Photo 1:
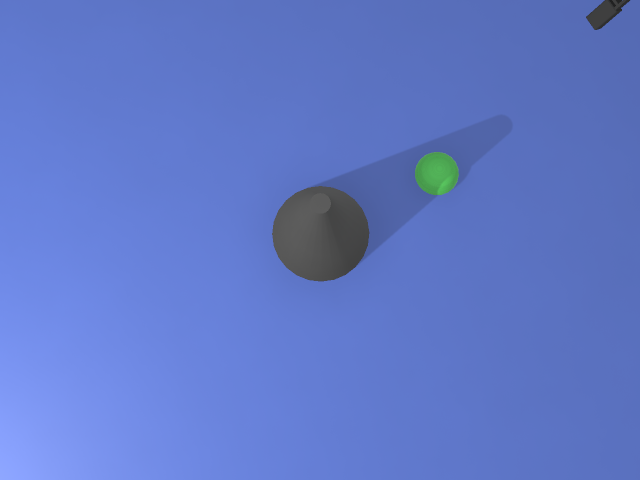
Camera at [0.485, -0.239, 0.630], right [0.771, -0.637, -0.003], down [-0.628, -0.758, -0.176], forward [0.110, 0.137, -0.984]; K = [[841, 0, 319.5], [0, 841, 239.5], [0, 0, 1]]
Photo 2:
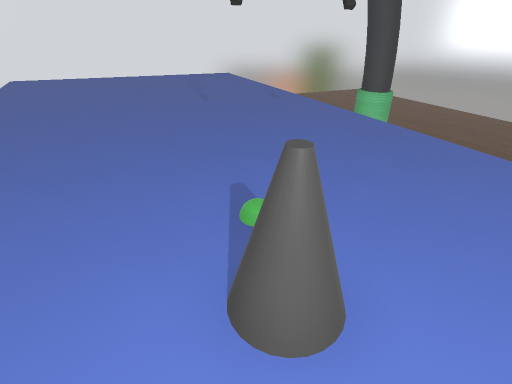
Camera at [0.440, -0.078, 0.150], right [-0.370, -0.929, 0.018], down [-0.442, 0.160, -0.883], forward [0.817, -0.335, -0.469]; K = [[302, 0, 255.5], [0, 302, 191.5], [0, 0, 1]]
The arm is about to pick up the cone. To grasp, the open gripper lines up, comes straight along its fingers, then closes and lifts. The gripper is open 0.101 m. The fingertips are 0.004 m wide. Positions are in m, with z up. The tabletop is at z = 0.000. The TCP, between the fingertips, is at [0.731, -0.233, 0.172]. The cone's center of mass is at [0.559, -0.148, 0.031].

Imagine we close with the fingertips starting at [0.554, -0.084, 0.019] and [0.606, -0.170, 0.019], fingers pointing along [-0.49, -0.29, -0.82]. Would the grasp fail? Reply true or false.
true
